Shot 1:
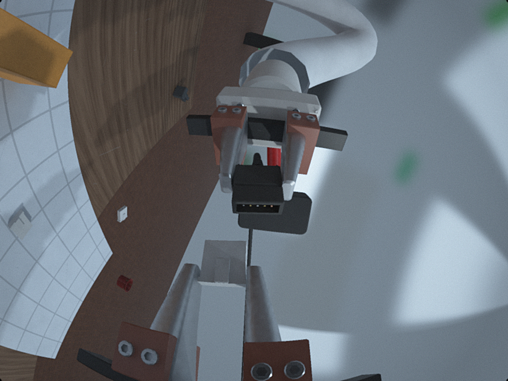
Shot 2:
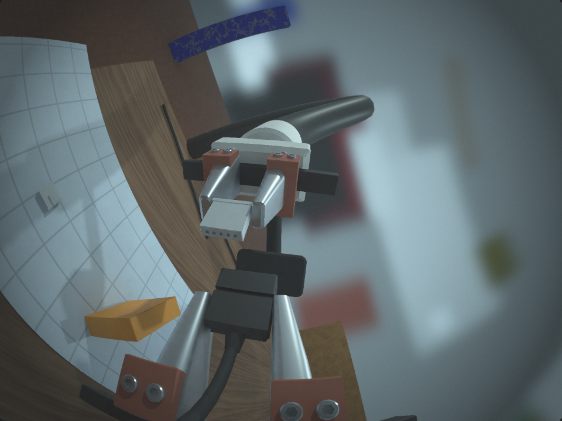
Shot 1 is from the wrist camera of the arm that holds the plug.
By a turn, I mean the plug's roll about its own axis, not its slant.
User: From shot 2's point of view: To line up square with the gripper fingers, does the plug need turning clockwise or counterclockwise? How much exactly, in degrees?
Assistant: 0 deg
